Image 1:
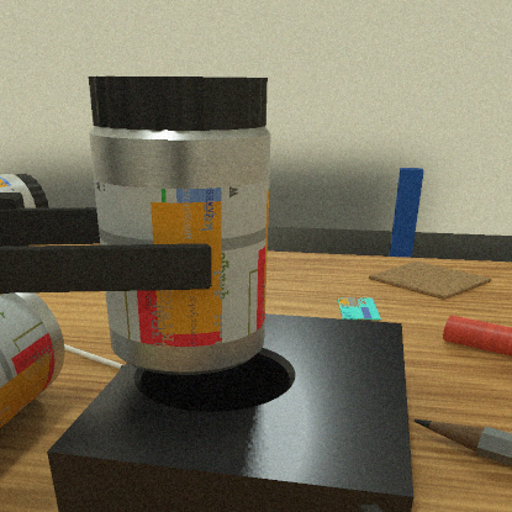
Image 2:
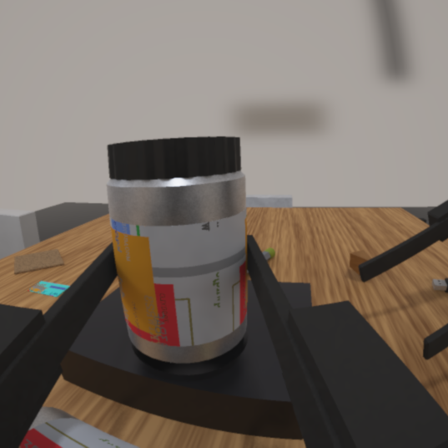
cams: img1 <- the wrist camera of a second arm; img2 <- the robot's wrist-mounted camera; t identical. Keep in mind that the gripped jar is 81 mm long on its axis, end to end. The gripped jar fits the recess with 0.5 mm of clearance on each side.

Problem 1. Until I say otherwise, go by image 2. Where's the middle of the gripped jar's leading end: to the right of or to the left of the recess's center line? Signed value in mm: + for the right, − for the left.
-1

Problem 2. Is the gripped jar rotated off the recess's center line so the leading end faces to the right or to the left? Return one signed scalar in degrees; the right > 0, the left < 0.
0

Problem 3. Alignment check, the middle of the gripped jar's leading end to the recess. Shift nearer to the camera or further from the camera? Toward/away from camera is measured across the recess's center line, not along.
further

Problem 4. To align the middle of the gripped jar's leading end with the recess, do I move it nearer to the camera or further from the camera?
further
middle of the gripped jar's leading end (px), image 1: (188, 345)
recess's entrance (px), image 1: (215, 372)
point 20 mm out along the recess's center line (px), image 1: (213, 319)
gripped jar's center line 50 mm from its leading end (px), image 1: (182, 193)
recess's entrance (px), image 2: (189, 334)
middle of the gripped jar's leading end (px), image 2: (187, 327)
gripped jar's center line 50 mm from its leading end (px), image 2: (178, 221)
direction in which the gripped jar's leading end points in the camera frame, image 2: [0.05, 0.99, 0.15]
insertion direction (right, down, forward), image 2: [0.04, 0.99, 0.16]
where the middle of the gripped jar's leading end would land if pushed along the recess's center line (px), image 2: (189, 346)
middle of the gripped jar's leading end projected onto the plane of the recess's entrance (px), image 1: (189, 374)

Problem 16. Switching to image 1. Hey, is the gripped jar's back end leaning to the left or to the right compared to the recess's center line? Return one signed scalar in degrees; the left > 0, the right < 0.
-1

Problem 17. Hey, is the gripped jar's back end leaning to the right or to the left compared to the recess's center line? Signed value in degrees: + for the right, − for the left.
1
